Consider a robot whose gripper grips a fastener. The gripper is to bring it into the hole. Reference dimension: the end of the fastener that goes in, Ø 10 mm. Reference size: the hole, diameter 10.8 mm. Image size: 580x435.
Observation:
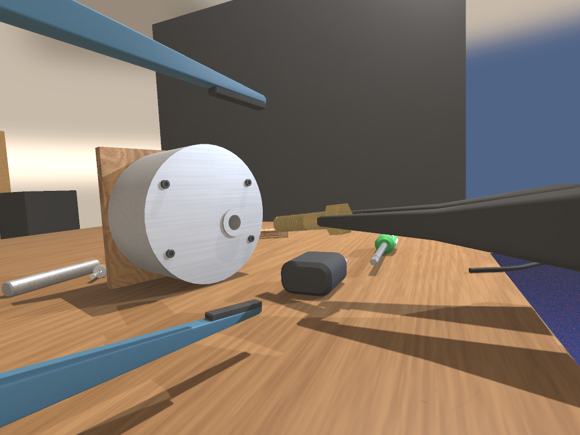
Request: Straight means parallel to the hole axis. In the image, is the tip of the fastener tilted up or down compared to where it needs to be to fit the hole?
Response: down
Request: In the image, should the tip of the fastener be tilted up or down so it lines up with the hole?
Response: up
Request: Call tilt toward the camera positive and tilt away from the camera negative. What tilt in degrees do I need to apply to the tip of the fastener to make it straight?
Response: +3°
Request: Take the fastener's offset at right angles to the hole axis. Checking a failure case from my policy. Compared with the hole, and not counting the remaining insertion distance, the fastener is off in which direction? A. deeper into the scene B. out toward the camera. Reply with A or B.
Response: A
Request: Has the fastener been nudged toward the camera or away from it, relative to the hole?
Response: Away from it
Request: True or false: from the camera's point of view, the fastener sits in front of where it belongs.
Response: False
